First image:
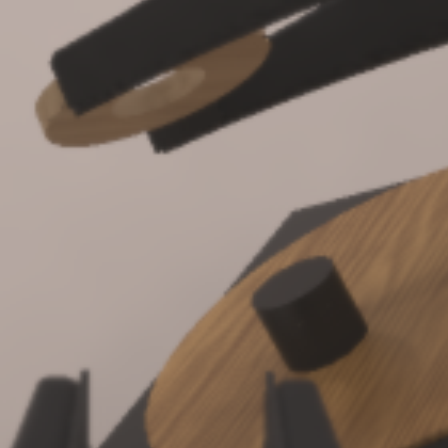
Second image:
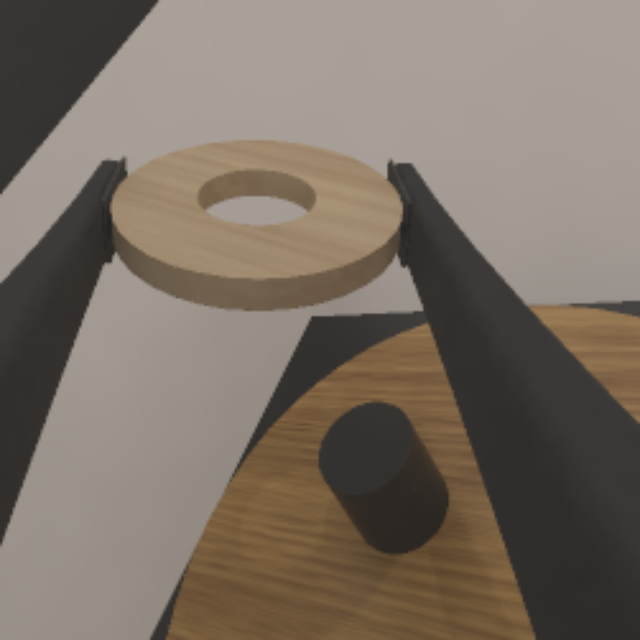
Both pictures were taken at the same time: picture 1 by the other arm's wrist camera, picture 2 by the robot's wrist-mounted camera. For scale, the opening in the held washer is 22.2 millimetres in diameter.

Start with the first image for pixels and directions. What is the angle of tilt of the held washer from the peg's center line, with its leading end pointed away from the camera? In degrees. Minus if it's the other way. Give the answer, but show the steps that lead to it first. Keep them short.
If it were straight, the held washer would be seen about 78° from end-on
It's seen about 107° from end-on
Its back end leans 107 - 78 = 29° away from the camera, so its leading end points towards the camera
Final answer: -29

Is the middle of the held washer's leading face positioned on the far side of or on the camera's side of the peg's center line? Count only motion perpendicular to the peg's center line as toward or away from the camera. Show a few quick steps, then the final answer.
The first image: leading end at x=158, y=92, peg at x=291, y=282
The second image: leading end at x=256, y=223, peg at x=364, y=445
Let g be the gap along the axis, d the offset away from the first image's camera, and s the offset to the right in the first image
s ≈ -5.2 mm
In the first image it looks 50.4 mm out along the axis: 0.93 g + 0.36 d = 50.4
In the second image it looks 4.9 mm across the axis (right is positive): 0.99 d - 0.12 s = 4.9
Solving: g = 52.5 mm, d = 4.3 mm
Final answer: far side

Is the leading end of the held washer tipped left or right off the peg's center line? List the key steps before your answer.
Leading end at x=158, y=92
10 mm back along its center line: x=141, y=52
If it were straight, that would be at x=136, y=53
The difference has a component of 4.7 px right
At about 4.58 px/mm, that's 4.7 / 4.58 = 1.0 mm
Its back end leans asin(1.0 / 10) = 6° that way, so its leading end points left
Final answer: left
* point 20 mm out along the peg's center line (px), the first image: x=250, y=209
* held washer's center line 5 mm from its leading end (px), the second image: x=256, y=199
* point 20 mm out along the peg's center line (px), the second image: x=320, y=374
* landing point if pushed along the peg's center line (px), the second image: x=374, y=416
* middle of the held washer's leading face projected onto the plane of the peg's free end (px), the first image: x=268, y=287

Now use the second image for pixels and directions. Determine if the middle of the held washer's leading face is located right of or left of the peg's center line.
right

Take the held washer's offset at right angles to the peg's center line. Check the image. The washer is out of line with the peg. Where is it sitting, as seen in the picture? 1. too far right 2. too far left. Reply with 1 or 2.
1

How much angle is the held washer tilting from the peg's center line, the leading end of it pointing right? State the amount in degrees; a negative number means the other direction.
-27

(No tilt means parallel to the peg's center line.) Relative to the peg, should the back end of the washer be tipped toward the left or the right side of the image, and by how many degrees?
Toward the left side, 27 degrees
